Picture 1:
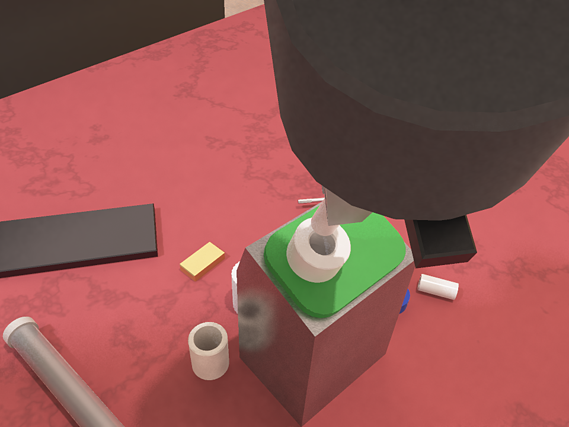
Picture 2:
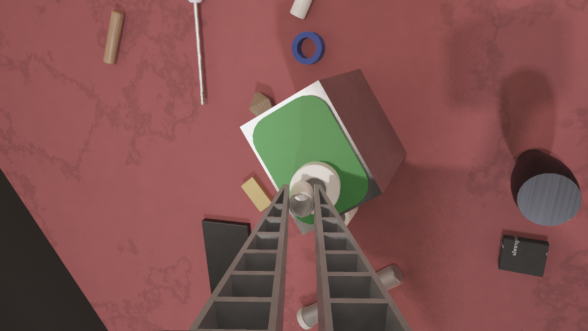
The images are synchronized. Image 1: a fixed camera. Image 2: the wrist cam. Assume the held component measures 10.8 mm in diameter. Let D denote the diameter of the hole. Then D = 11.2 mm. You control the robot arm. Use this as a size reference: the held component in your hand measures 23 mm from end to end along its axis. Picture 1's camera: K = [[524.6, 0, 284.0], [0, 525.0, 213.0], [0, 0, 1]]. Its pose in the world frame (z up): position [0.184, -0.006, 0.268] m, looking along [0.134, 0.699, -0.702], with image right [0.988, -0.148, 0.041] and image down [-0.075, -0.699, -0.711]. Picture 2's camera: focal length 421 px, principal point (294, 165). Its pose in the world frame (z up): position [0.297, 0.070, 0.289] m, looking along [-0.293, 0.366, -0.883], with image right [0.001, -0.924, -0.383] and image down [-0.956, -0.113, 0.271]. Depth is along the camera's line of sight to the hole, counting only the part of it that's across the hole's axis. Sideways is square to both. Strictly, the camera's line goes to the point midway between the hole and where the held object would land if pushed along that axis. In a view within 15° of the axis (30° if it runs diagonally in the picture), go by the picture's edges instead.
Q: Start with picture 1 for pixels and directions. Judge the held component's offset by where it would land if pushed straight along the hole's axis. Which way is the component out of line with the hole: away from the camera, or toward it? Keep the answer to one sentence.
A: It is out of line away from the camera.

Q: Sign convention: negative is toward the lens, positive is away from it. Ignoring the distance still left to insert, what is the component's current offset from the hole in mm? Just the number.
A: 4.2
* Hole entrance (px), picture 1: (323, 242)
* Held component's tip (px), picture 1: (323, 223)
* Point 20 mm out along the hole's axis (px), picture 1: (338, 217)
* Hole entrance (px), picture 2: (314, 189)
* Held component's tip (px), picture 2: (301, 192)
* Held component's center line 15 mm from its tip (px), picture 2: (301, 200)
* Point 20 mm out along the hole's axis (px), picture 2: (310, 198)
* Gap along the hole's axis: 5.3 mm
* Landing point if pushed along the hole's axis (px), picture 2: (302, 190)
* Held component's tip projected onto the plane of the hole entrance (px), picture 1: (319, 230)

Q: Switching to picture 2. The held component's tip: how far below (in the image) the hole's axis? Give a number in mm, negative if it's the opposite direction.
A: +0.3

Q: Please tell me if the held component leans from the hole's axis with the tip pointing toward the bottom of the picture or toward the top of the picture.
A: Up

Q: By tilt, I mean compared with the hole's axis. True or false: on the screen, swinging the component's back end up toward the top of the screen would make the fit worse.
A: False
